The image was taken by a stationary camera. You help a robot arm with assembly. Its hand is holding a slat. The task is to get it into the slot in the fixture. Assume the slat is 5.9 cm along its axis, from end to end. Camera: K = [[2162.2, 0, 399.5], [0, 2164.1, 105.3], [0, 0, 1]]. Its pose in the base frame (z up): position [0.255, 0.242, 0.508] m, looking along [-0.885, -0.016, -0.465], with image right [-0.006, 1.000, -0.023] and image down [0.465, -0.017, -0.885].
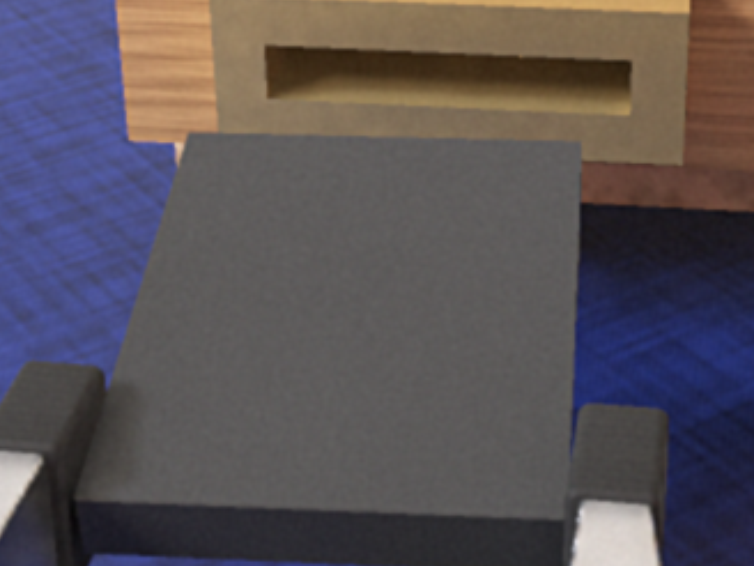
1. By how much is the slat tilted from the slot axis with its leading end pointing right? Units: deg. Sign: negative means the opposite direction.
-3.9

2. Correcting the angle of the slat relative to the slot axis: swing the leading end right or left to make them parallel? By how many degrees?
right, 3.9°

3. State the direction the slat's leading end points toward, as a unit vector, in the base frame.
[-0.99, 0.09, 0.09]

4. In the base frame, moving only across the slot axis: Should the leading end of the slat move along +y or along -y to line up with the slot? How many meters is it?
+y, 0.0042 m

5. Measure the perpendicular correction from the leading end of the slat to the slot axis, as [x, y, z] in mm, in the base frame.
[0.6, 4.2, -0.4]

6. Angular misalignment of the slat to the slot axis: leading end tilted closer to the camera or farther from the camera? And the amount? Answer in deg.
closer, 4.4°
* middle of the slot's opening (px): (446, 80)
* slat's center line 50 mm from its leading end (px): (332, 468)
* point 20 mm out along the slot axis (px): (424, 161)
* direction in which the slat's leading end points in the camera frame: [0.09, -0.54, 0.83]
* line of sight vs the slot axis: 28.0°
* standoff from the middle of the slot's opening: 0.0214 m
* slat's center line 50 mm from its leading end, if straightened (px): (304, 427)
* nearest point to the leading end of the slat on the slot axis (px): (422, 166)
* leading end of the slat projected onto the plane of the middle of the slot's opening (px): (410, 75)
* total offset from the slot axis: 0.0043 m
